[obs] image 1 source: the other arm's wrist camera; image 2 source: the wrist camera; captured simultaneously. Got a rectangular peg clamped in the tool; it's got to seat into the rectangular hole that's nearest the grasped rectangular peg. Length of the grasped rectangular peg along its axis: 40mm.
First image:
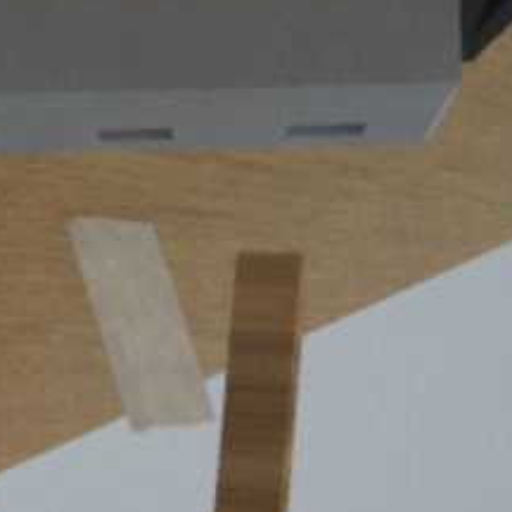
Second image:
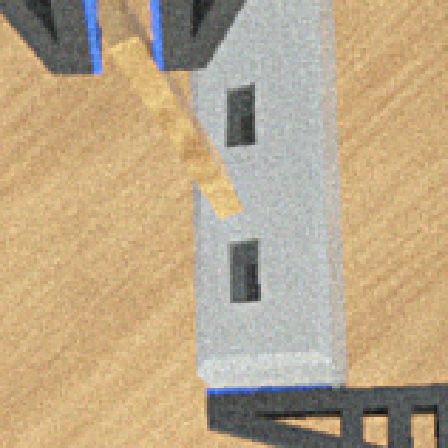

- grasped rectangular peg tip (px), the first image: [272, 254]
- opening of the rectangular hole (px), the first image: [325, 130]
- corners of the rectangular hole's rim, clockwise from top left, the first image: [288, 126], [366, 124], [361, 135], [286, 137]
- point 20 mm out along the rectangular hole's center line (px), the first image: [328, 313]
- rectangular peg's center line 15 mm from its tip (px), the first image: [260, 394]
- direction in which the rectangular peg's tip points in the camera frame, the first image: [0.10, -0.99, 0.08]
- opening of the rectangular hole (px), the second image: [244, 270]
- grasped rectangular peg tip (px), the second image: [222, 189]
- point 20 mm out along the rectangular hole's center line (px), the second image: [208, 220]
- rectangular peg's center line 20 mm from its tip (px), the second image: [172, 110]
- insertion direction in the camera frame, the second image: [0.33, 0.16, 0.93]
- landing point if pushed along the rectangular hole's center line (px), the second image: [245, 226]
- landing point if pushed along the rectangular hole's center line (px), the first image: [271, 131]
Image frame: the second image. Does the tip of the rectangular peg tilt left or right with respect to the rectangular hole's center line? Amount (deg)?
2° right
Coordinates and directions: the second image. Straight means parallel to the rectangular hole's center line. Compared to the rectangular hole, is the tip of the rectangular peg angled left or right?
Right.
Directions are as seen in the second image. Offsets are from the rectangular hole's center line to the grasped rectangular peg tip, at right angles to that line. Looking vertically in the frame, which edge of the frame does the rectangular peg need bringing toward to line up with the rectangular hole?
The bottom edge
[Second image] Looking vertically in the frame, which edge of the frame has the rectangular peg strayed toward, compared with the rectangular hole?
The top edge
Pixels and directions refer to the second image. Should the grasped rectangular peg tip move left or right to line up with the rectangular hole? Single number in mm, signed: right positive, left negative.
-0.3
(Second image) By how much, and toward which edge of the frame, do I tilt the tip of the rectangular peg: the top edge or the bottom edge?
5° toward the top edge
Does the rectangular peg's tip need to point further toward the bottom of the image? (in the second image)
No
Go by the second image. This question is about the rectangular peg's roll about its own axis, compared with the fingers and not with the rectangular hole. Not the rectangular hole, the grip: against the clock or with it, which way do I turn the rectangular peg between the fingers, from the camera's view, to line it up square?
with
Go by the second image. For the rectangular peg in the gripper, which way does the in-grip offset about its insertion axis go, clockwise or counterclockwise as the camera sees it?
counterclockwise
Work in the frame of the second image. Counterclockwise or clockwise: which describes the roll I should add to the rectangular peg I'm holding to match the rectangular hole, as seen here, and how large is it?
Clockwise, 20°.
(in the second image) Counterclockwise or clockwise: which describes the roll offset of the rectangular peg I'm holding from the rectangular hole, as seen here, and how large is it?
Counterclockwise, 20°.
